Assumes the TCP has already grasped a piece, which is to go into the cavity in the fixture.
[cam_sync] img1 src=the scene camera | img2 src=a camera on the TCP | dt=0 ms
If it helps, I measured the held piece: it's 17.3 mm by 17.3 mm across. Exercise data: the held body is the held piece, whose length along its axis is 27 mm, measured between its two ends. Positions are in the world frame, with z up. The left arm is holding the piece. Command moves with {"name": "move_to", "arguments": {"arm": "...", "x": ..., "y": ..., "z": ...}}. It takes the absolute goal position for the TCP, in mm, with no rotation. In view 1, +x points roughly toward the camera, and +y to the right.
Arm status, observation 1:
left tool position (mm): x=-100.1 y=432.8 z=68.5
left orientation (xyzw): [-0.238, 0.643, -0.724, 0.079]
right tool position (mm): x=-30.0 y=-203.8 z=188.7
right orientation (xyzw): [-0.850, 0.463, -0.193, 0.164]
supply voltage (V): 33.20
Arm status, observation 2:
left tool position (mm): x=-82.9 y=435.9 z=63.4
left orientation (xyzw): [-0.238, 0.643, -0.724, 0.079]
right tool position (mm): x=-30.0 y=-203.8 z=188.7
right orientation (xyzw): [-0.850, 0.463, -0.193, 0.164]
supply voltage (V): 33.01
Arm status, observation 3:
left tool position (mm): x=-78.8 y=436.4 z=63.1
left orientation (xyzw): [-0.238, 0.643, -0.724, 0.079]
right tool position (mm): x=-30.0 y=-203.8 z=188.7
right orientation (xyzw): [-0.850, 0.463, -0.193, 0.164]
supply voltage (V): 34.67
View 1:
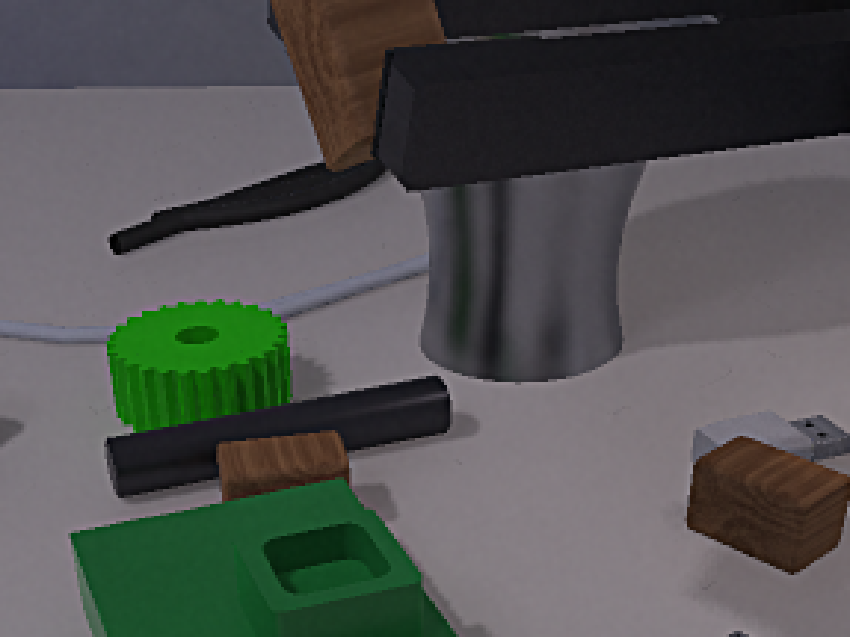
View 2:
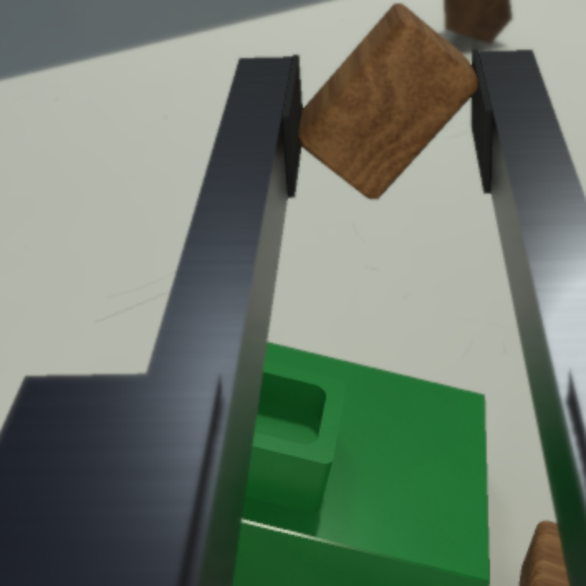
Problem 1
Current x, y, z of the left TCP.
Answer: x=-78.8 y=436.4 z=63.1
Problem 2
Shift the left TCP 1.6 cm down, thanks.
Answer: {"name": "move_to", "arguments": {"arm": "left", "x": -78.8, "y": 436.4, "z": 47.1}}
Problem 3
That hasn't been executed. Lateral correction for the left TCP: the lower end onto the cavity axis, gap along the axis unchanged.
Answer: {"name": "move_to", "arguments": {"arm": "left", "x": -73.5, "y": 423.5, "z": 63.1}}
